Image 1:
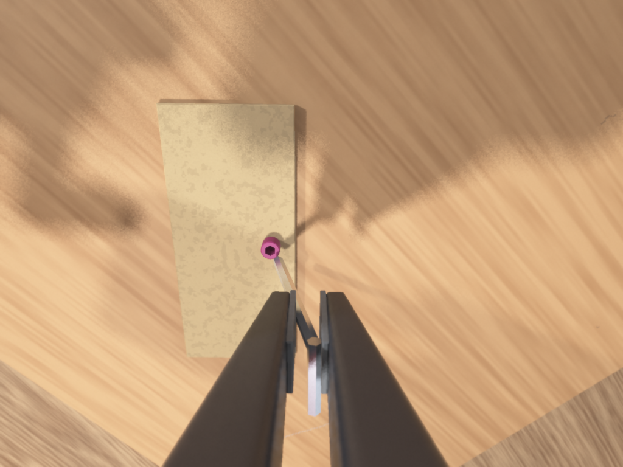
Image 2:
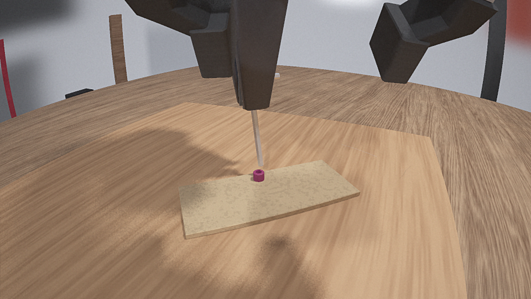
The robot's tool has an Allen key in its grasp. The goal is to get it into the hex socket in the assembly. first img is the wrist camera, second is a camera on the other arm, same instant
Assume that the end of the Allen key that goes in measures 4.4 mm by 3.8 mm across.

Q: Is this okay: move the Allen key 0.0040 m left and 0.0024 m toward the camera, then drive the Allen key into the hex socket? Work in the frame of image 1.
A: No. Tilt the Allen key's back end 13 deg left and 5 deg away from the camera, pivoting on its tip. Then make that move, and slide it straight in.
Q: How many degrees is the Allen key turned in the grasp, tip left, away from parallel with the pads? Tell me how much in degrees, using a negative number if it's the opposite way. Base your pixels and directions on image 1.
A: 13
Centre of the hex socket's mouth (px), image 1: (270, 250)
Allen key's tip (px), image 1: (277, 260)
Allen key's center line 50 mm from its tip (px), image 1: (303, 322)
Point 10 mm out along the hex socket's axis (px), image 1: (267, 260)
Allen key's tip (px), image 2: (261, 165)
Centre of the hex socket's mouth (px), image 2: (258, 171)
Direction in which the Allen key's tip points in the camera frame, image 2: [0.12, 0.97, 0.22]
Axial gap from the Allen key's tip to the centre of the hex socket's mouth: 0.0028 m
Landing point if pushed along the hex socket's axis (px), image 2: (261, 168)
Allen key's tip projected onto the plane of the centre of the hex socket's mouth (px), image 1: (278, 257)
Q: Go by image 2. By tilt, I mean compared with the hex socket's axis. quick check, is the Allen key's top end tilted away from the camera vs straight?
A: yes
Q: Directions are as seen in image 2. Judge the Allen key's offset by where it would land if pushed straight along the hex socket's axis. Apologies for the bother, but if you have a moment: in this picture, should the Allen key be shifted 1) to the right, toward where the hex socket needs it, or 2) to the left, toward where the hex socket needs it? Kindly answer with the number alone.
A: 2
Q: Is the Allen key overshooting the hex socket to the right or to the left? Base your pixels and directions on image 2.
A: right
